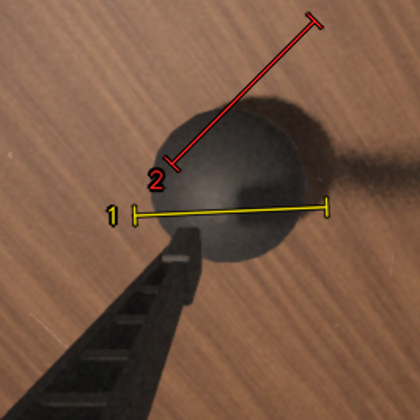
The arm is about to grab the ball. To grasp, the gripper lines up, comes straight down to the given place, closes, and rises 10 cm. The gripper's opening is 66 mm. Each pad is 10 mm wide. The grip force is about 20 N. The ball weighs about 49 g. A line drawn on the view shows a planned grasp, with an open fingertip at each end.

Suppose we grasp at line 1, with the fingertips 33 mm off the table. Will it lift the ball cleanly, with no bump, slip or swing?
Yes
